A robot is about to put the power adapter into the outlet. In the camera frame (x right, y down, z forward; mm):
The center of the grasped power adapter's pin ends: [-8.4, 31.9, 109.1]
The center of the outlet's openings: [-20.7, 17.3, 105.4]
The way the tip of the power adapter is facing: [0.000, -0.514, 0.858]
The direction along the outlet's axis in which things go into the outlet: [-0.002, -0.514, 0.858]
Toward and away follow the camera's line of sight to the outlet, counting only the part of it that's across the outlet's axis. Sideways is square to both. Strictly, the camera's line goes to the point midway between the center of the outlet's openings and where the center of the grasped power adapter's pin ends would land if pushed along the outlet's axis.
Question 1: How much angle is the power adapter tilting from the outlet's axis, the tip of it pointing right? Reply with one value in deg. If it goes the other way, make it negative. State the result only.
0
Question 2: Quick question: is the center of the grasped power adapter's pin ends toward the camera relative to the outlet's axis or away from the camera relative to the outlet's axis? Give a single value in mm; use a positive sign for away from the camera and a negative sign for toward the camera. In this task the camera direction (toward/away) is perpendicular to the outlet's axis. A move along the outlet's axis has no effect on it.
11.9
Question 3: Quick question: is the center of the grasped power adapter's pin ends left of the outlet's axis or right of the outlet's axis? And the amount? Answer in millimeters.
14.7 mm right
